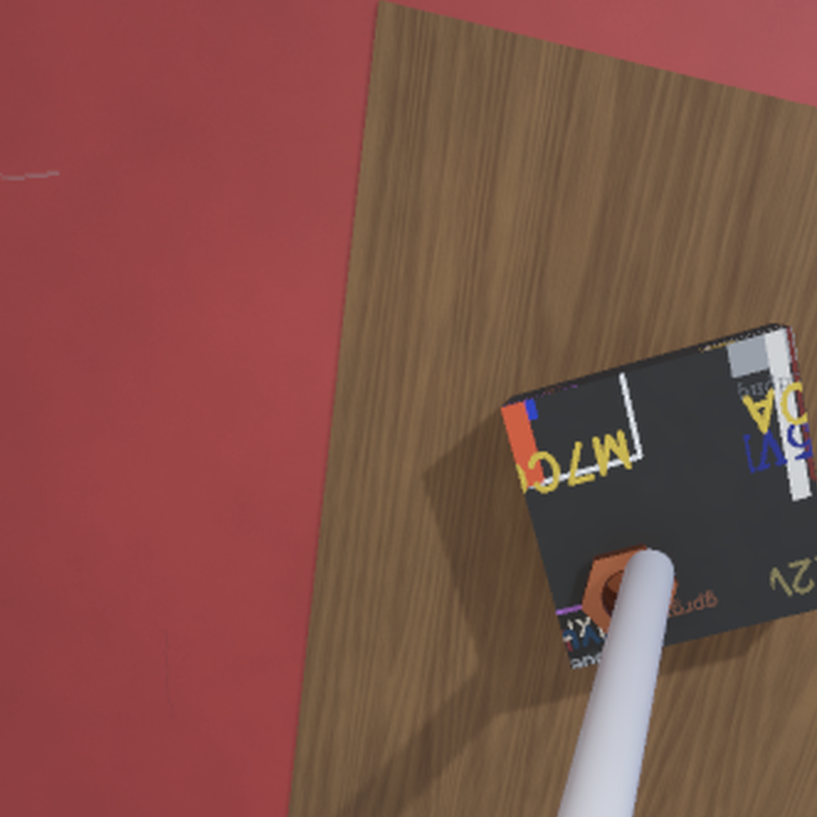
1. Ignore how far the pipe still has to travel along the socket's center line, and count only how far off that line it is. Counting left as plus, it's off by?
-5 mm
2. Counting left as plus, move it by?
5 mm
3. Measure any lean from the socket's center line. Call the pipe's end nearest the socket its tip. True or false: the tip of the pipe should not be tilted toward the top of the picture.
True
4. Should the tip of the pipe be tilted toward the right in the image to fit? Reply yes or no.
no
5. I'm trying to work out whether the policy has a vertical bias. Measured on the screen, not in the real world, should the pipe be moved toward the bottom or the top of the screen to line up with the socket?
Bottom
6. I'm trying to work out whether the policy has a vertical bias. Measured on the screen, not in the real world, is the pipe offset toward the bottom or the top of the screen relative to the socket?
Top
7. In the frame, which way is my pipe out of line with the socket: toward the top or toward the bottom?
top
